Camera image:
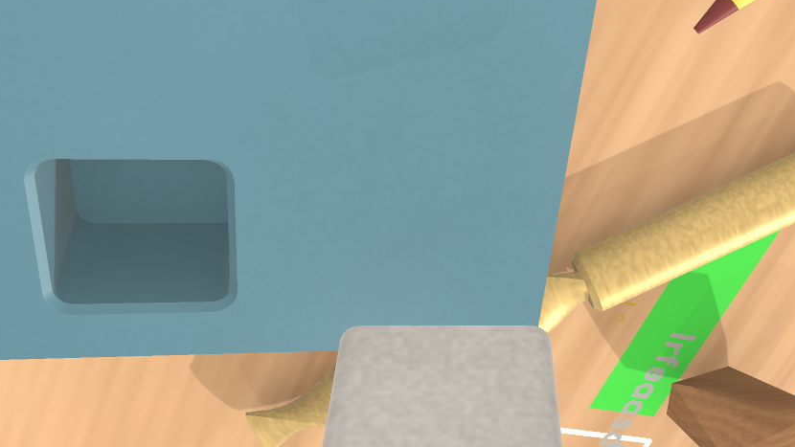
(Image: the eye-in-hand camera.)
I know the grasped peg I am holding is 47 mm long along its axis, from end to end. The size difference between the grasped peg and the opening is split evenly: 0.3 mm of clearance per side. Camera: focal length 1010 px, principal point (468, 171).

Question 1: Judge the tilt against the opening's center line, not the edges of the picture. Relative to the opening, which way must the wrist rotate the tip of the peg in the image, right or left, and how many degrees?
Left, 9 degrees

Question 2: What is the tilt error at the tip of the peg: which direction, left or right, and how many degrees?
Right, 9°

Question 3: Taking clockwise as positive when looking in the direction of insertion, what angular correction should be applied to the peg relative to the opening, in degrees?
5°

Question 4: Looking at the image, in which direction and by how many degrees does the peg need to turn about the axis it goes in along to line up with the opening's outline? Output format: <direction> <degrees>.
clockwise 5

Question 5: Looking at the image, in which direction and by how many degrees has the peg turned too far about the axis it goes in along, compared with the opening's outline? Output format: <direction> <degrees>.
counterclockwise 5

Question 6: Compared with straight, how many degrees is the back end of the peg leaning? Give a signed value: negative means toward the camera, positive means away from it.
-3°

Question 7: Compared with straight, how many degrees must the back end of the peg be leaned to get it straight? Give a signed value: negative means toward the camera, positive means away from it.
+3°

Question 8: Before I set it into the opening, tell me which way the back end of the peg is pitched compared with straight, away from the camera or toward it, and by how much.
Toward the camera by 3°

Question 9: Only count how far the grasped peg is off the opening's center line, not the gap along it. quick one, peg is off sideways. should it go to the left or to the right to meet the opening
to the left

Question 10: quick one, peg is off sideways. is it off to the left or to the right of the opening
to the right
